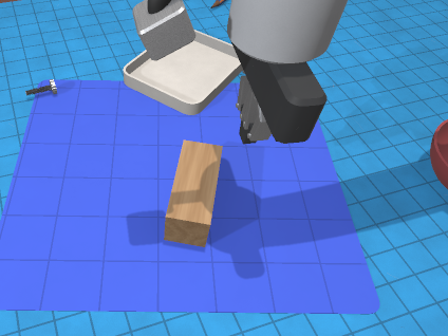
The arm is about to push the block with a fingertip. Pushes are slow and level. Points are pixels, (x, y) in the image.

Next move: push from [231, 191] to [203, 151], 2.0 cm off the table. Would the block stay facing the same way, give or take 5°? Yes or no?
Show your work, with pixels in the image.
In the image, it goes mostly up.
The center of mass is at [194, 191].
The push's line passes right of the center of mass.
Pushing up, right of the center of mass, turns it counterclockwise.
Answer: No
